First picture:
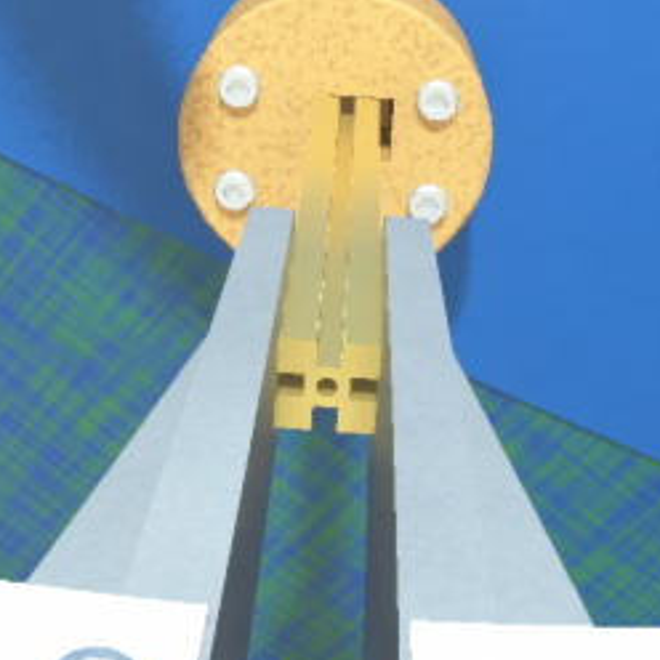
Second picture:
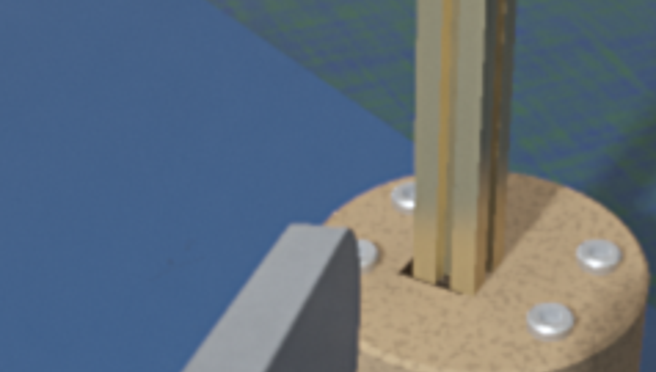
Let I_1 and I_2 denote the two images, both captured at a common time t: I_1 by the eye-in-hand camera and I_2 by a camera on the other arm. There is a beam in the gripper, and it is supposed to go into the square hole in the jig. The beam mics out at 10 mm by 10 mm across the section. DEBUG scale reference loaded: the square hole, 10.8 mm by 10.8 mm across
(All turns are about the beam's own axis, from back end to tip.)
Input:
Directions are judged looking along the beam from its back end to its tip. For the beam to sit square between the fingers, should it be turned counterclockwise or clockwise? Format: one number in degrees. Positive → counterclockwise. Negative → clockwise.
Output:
0.0
